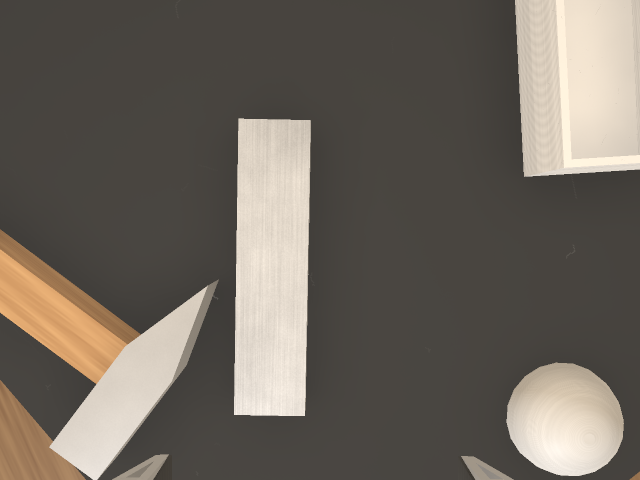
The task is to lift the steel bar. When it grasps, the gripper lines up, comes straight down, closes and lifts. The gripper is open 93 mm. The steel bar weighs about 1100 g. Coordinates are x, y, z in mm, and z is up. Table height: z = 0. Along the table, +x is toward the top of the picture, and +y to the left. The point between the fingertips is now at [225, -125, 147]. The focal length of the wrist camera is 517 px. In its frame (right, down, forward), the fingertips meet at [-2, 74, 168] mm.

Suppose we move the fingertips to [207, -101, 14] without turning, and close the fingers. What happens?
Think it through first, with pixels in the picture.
Open fingertips: [195, 391] and [355, 392]
Their height above the table: 14 mm
Way in: clear.
The fingers overlap it by 8 mm from their tips.
Width at the pads: 39 mm
Once gripped, the pads press on it head-on.
Weight: about 1100 g
Center of mass: [273, 267], 73 mm horizontally from the middle of where it's gripped
That's more twist than the pads can resist.
Answer: It swings in the fingers, since they grip too far from its center of mass.
